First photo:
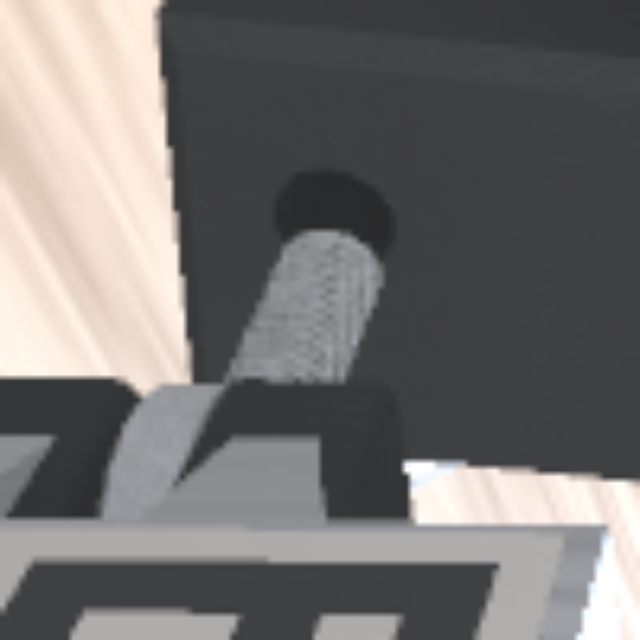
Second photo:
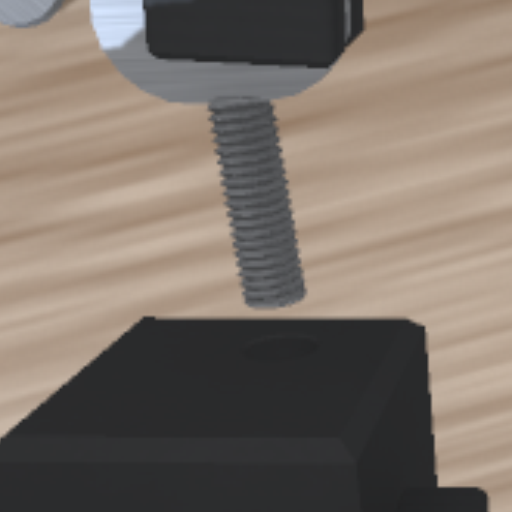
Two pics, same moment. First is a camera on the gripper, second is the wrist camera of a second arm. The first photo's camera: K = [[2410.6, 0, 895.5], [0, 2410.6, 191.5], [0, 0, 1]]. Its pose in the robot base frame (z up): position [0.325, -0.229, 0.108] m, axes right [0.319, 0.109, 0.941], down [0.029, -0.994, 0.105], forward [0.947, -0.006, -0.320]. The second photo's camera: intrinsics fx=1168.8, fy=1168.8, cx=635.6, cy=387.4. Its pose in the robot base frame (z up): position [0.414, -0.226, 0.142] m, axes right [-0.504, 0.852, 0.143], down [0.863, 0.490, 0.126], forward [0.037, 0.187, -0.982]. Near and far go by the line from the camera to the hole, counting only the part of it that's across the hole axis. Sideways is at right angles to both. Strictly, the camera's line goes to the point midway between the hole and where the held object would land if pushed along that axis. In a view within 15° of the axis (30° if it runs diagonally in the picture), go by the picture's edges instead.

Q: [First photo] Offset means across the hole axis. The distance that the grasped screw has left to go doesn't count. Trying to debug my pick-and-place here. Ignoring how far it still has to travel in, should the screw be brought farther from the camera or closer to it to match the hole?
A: Farther
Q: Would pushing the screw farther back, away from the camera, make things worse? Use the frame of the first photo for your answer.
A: No
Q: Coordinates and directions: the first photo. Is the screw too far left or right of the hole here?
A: right
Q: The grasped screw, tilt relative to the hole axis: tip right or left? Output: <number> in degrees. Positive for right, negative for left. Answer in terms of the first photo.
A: -2
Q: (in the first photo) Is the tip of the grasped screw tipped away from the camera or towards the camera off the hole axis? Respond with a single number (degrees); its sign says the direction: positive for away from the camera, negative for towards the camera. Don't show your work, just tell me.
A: -2
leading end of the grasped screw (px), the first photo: (331, 269)
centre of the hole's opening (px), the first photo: (332, 224)
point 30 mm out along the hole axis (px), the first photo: (133, 638)
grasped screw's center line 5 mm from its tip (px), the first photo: (305, 333)
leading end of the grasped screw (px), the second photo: (275, 299)
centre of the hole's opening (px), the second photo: (280, 346)
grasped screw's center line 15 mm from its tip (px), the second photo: (241, 108)
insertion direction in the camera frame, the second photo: [0.00, 0.92, 0.39]
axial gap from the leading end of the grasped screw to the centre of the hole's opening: 5 mm
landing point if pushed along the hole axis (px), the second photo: (282, 352)
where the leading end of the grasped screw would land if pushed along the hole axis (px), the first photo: (355, 218)
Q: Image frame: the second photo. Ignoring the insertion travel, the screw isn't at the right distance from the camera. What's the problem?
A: It's too close to the camera.
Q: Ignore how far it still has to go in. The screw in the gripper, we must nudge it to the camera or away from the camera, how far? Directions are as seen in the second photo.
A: Away from the camera, 1 mm.
